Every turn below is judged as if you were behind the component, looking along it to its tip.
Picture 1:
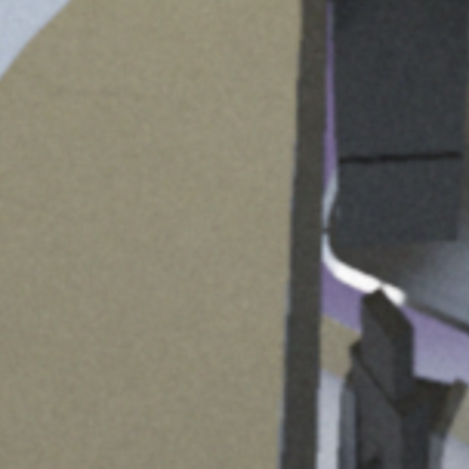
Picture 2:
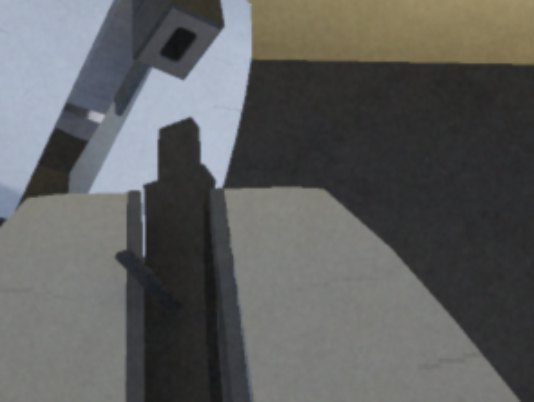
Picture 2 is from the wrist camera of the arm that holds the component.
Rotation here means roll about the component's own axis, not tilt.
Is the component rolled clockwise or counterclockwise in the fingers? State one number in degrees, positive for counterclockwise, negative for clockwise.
28
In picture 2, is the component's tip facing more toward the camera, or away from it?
away
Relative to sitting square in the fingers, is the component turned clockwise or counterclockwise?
counterclockwise
